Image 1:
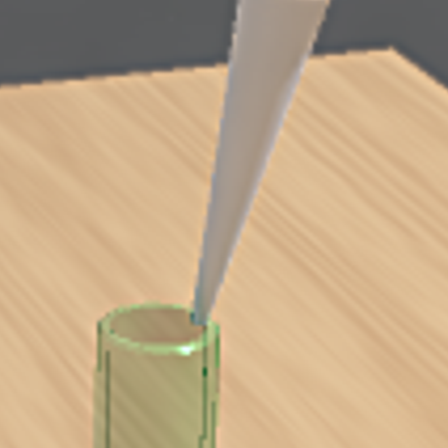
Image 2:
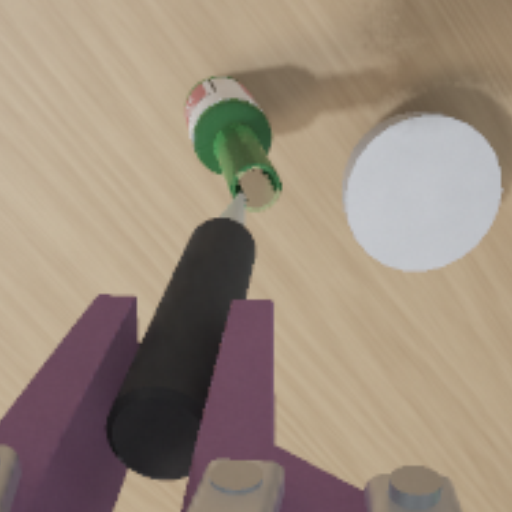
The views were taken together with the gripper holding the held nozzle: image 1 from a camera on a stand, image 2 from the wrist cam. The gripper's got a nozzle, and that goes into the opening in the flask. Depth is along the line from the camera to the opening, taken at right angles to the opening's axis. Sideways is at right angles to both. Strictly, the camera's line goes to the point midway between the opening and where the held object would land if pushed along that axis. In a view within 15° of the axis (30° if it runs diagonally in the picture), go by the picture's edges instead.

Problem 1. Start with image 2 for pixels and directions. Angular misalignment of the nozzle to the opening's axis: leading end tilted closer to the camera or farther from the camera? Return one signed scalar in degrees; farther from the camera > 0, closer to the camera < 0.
8

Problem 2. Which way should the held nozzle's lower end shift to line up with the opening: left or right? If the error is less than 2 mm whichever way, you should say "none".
right

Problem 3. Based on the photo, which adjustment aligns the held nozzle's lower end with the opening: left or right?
right
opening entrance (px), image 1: (158, 325)
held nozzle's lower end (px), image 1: (199, 321)
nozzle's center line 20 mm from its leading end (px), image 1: (244, 147)
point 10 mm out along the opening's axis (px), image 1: (160, 232)
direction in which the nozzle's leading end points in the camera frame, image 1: [-0.24, 0.81, 0.53]
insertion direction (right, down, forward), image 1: [-0.05, 0.89, 0.45]
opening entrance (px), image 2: (256, 188)
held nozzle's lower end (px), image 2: (240, 195)
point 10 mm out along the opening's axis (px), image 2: (262, 201)
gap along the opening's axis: 0.4 mm
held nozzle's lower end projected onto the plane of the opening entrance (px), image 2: (240, 195)
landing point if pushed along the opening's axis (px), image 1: (198, 324)

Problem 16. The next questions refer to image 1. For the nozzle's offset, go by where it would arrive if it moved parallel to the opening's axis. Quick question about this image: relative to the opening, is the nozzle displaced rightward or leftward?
It's displaced rightward.

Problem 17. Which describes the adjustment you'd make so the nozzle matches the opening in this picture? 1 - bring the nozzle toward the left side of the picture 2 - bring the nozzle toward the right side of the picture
1

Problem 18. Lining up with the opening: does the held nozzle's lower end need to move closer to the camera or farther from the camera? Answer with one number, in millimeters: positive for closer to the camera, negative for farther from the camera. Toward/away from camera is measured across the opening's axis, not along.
0.6
